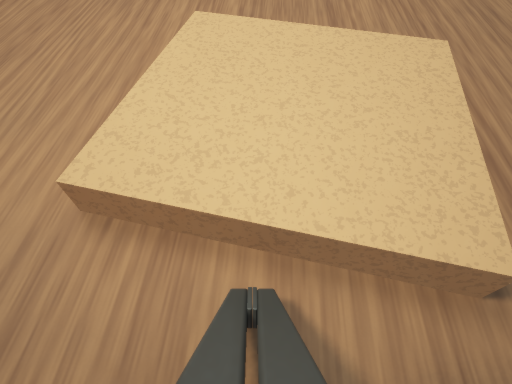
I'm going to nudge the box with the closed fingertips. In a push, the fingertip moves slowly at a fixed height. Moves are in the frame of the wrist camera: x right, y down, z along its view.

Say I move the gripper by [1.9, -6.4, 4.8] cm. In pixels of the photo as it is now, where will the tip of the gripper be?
[286, 156]

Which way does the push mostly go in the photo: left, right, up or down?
up

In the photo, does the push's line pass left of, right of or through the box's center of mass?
Through it

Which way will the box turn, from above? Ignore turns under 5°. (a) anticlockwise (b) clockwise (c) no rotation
c
